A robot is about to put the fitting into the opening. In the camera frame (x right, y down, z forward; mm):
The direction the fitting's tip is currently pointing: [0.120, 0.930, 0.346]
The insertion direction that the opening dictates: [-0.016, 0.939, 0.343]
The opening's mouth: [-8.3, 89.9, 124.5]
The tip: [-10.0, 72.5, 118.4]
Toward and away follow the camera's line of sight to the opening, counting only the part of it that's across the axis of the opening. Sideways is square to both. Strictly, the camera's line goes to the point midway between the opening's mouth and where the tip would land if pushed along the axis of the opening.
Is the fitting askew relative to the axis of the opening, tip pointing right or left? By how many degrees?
Right, 8°

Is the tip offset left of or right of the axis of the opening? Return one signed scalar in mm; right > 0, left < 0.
-2

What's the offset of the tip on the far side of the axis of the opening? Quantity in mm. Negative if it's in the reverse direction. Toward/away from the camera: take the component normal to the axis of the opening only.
0
